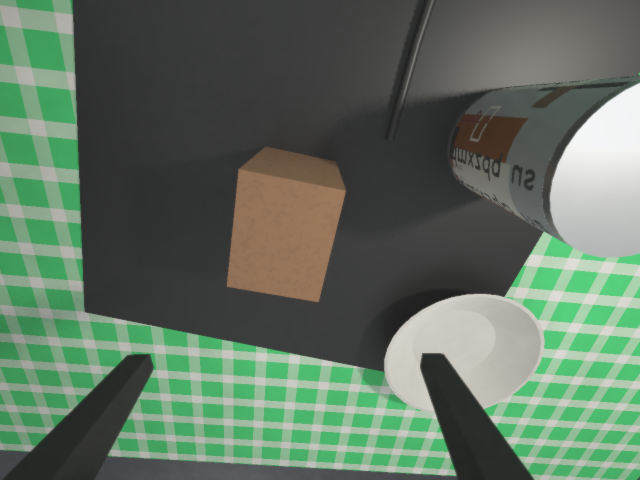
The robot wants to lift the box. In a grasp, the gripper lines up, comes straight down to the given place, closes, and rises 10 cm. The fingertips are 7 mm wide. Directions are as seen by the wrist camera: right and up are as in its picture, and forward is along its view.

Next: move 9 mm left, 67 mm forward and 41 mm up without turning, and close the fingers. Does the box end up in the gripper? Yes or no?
Yes

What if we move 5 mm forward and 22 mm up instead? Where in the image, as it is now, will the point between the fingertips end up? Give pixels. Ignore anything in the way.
(288, 293)

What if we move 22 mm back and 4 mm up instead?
(278, 378)
